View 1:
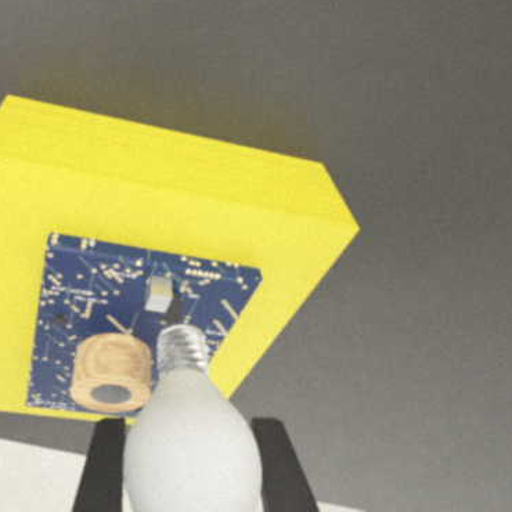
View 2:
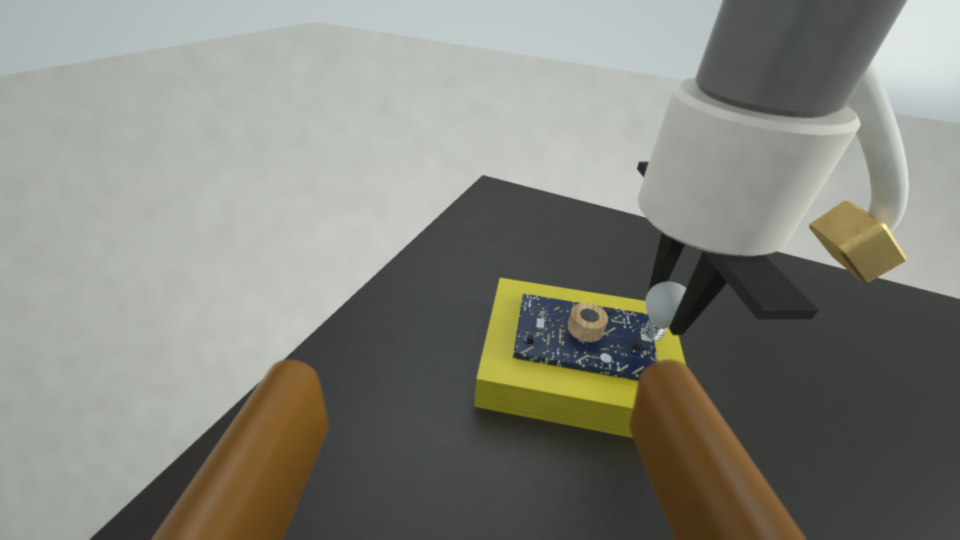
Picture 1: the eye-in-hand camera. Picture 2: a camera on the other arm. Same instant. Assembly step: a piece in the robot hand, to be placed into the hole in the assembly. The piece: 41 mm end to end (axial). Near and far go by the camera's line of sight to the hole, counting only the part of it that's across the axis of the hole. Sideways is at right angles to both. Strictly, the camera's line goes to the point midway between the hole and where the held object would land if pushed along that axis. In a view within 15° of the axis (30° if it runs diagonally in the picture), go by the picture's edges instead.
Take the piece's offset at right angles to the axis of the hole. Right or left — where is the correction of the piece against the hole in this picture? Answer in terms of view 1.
Left
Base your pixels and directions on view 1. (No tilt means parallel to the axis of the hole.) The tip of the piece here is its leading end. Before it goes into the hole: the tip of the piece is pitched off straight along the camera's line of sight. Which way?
Away from the lens
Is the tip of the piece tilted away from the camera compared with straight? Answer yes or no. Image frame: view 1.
yes
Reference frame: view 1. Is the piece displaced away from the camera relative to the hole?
No
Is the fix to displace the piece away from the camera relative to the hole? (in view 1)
Yes
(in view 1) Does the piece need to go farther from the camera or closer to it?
Farther from the camera, by 36.2 mm.
